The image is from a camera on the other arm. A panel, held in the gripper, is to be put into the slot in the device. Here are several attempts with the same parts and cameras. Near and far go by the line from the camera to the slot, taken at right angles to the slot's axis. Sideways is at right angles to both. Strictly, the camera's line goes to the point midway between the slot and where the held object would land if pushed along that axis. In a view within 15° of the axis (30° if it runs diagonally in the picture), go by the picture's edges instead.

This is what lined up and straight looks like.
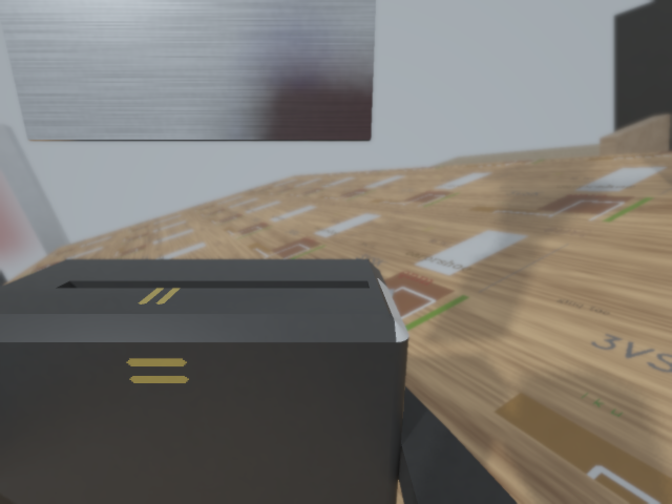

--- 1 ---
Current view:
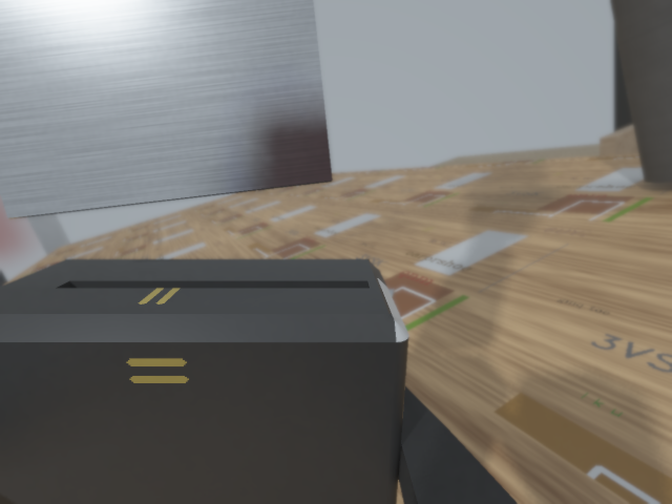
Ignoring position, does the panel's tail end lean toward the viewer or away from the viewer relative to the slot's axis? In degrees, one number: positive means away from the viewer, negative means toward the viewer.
6

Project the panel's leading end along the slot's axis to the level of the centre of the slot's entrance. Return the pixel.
(183, 284)

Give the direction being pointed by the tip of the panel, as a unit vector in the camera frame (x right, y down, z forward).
[0.11, 0.97, 0.21]

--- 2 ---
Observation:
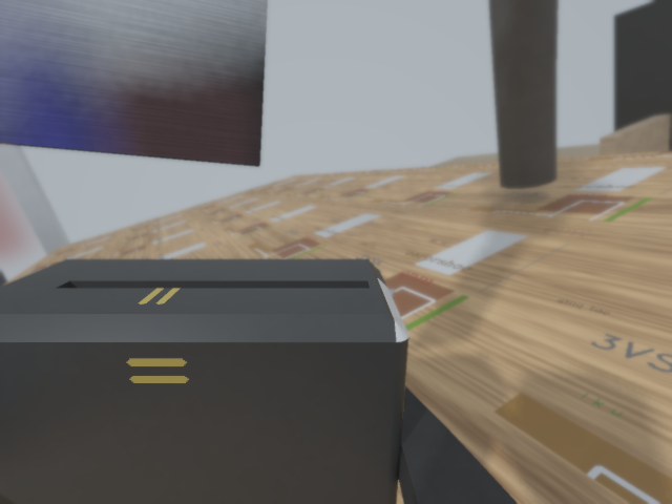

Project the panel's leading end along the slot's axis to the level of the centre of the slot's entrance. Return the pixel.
(110, 288)

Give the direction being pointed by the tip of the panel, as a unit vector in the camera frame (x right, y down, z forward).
[-0.09, 0.96, 0.25]

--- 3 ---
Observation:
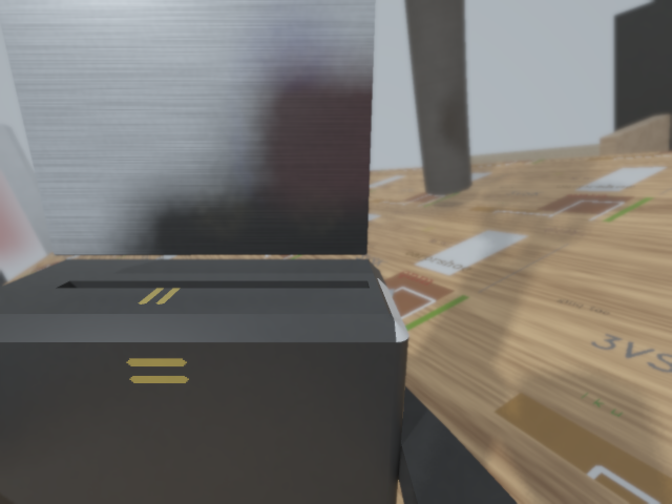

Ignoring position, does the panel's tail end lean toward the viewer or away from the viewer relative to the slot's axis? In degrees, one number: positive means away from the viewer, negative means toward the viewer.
0

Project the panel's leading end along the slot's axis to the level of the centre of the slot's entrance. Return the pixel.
(215, 284)

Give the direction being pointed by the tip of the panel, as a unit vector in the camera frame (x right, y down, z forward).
[0.00, 0.96, 0.29]

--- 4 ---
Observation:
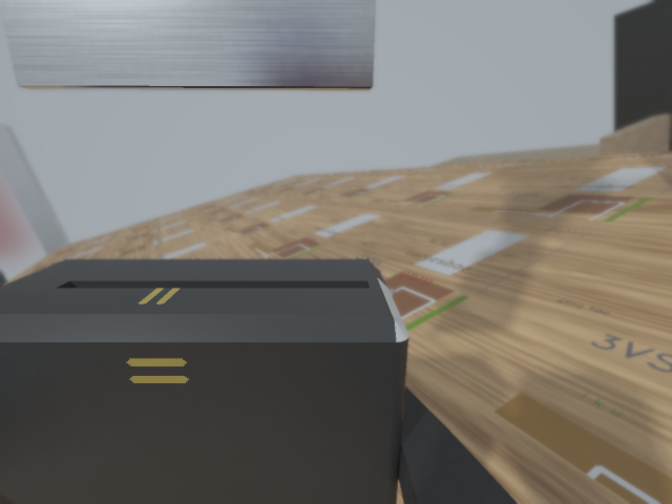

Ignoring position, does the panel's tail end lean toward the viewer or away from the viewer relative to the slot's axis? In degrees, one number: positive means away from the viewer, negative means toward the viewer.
0

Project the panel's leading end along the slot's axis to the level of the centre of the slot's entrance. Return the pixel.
(216, 283)

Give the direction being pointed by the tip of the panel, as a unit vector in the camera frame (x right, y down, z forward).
[0.00, 0.96, 0.28]

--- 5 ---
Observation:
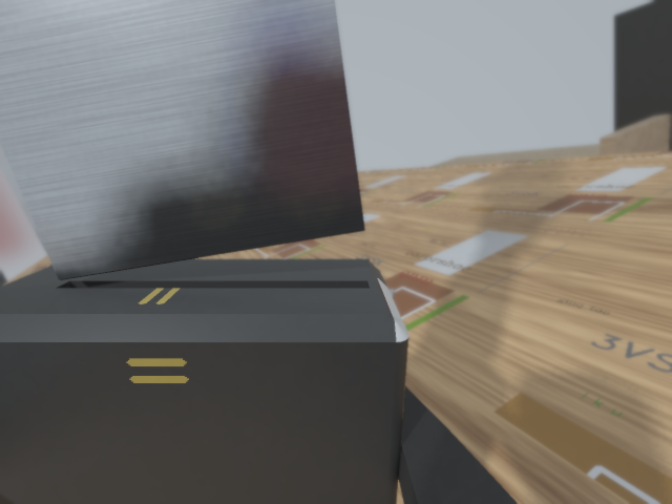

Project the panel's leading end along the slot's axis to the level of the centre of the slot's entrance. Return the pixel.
(214, 284)

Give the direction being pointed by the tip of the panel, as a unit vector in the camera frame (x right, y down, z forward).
[0.16, 0.94, 0.31]
